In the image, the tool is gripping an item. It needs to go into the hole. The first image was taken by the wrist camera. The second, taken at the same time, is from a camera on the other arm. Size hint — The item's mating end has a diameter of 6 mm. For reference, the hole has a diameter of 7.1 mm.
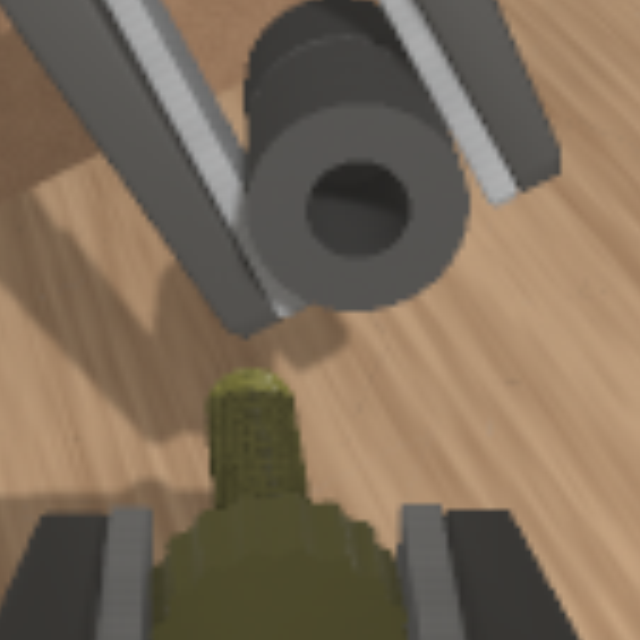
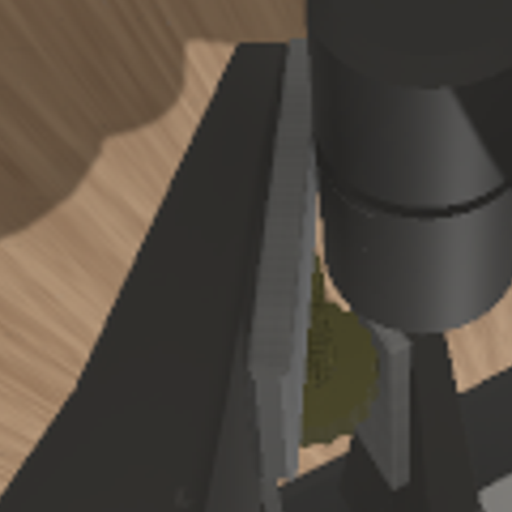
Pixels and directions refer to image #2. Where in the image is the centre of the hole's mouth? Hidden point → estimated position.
(421, 247)
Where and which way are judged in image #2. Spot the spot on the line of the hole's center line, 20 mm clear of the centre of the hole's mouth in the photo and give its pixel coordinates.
(418, 364)
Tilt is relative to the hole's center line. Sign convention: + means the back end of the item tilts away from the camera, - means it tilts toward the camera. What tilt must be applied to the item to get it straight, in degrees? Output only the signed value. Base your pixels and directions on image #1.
-4
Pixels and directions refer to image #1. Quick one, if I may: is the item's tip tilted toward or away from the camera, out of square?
Toward
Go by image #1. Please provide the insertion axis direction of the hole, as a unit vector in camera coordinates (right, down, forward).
[-0.01, -0.50, 0.87]
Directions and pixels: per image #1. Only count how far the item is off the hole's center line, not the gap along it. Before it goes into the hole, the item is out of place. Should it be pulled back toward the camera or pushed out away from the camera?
Pulled back
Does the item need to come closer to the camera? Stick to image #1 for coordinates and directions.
Yes.
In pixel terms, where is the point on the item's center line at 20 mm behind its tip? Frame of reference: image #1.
(271, 587)
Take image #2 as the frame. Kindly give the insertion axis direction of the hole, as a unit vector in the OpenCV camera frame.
[0.02, -0.67, -0.75]
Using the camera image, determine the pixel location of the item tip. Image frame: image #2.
(288, 269)
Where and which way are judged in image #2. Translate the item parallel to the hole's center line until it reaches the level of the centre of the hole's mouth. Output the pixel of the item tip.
(280, 199)
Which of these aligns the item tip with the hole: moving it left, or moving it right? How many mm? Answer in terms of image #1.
Right, 8.3 mm
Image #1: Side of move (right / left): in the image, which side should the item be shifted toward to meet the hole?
Right
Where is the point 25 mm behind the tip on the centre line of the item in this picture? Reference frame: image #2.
(308, 376)
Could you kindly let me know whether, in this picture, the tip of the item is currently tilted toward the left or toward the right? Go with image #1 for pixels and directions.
The tip is tilted toward the left.
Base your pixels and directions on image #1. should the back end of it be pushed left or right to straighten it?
left
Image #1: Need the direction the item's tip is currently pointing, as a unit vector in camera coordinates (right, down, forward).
[-0.06, -0.56, 0.83]
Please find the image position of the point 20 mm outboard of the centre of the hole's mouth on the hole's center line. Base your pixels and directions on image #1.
(378, 331)
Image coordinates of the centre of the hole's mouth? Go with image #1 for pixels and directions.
(358, 210)
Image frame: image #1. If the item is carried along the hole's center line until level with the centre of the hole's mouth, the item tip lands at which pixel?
(248, 336)
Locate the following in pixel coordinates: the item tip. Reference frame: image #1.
(249, 405)
